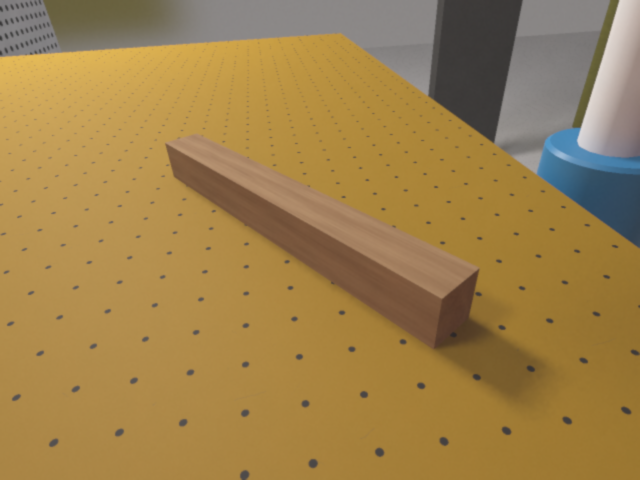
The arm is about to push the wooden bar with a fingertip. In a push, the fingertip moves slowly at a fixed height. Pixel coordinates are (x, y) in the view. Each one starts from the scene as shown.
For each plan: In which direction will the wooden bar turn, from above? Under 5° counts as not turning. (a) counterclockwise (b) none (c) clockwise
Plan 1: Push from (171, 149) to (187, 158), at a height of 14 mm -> b
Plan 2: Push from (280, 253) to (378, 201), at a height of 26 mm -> a
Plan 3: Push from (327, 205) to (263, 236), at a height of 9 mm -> c
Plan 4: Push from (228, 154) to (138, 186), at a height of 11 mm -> a
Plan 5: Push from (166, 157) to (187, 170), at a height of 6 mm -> b
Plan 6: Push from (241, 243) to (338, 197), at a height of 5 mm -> a
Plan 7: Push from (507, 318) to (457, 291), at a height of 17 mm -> b
